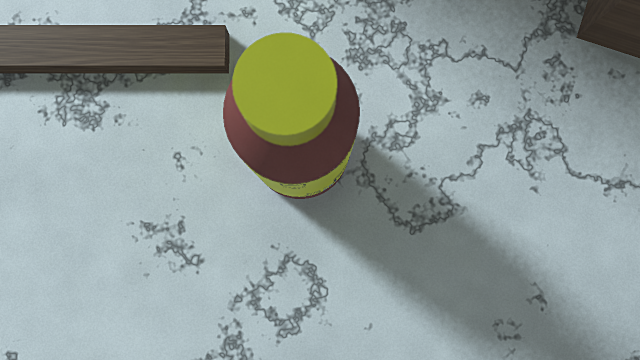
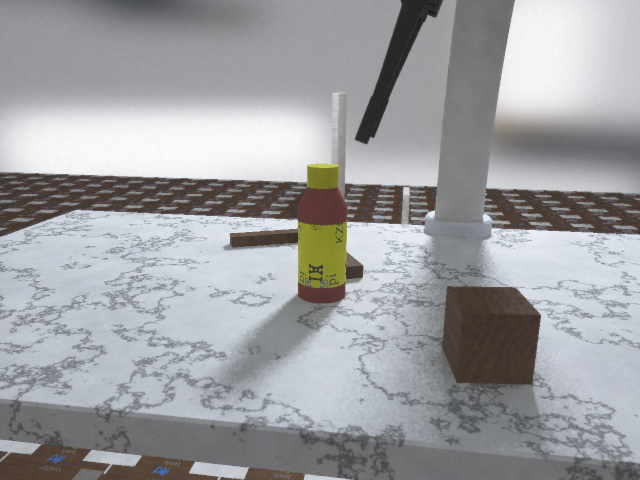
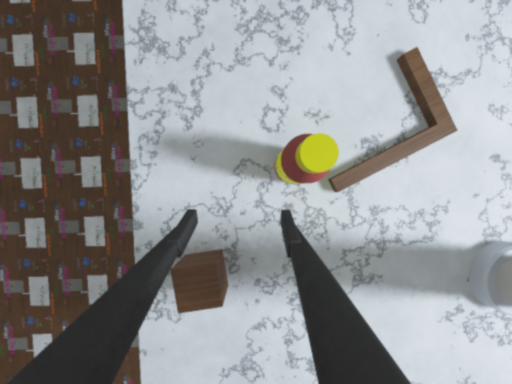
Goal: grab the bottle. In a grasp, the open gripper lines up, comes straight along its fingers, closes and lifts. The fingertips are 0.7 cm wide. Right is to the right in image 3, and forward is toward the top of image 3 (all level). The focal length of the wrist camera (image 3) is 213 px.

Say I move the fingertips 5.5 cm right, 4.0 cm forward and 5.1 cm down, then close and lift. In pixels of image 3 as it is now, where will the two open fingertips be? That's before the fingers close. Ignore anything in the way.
[281, 158] and [340, 159]

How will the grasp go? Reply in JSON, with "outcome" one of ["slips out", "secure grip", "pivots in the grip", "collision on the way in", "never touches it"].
{"outcome": "secure grip"}
